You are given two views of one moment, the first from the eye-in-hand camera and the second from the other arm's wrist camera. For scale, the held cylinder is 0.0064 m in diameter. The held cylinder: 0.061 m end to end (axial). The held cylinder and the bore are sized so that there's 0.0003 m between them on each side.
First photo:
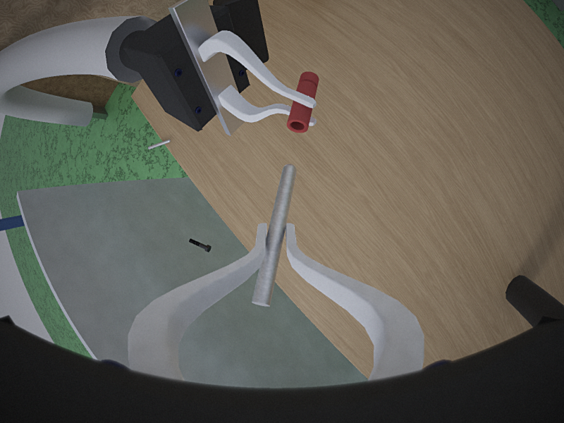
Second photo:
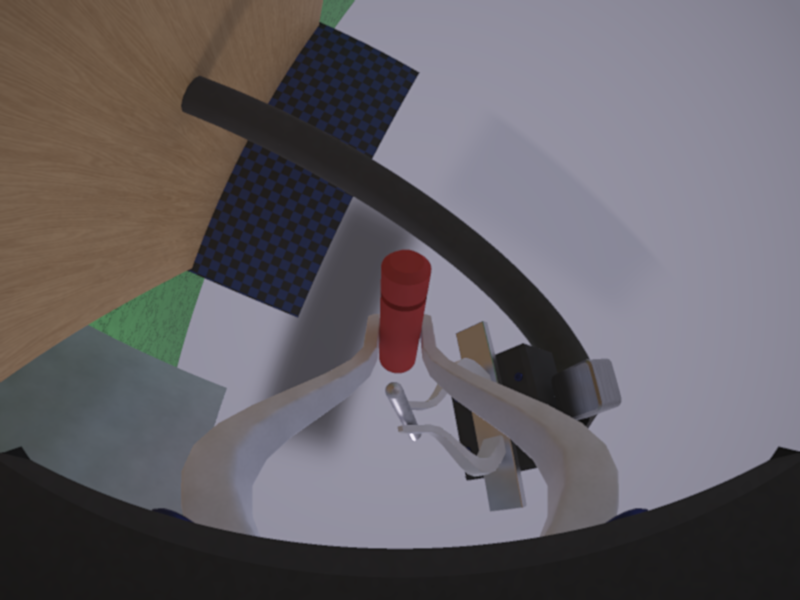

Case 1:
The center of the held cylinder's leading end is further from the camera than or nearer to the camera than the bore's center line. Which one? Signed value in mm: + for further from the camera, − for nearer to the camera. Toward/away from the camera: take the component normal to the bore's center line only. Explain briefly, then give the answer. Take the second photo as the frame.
The second photo: tip at x=392, y=387, bore at x=397, y=357
The first photo: tip at x=290, y=165, bore at x=297, y=126
Let g be the gap along the axis, d the offset away from the second photo's camera, and s the offset to the right in the second photo
s ≈ -0.7 mm
In the second photo it looks 10.4 mm out along the axis: 0.53 g - 0.85 d - 0.01 s = 10.4
In the first photo it looks 17.7 mm out along the axis: 0.81 g - 0.17 d - 0.56 s = 17.7
Solving: g = 21.6 mm, d = 1.3 mm
Final answer: 1.3
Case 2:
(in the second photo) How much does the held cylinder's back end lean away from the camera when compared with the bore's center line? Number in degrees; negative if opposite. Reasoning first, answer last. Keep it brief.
Tip at x=392, y=387
50 mm back along its center line: x=412, y=428
If it were straight, that would be at x=388, y=435
The difference has a component of 8.4 px further from the camera
At about 1.99 px/mm, that's 8.4 / 1.99 = 4.2 mm
Its back end leans asin(4.2 / 50) = 5° that way, so its tip points nearer to the camera
Final answer: 5
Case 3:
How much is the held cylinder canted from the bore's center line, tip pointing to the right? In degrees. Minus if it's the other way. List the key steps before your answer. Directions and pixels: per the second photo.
Tip at x=392, y=387
50 mm back along its center line: x=412, y=428
If it were straight, that would be at x=388, y=435
The difference has a component of 23.2 px to the right
At about 2.16 px/mm, that's 23.2 / 2.16 = 10.7 mm
Its back end leans asin(10.7 / 50) = 12° that way, so its tip points to the left
Final answer: -12
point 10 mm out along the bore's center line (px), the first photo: x=293, y=143
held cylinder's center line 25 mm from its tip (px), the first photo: x=280, y=213
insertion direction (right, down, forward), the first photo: [0.22, -0.93, 0.28]
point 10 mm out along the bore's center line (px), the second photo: x=395, y=374
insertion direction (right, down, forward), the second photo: [0.06, -0.65, -0.75]
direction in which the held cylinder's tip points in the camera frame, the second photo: [-0.16, -0.59, -0.79]
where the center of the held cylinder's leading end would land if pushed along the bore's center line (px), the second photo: x=395, y=353
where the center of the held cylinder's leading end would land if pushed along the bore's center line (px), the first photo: x=300, y=127
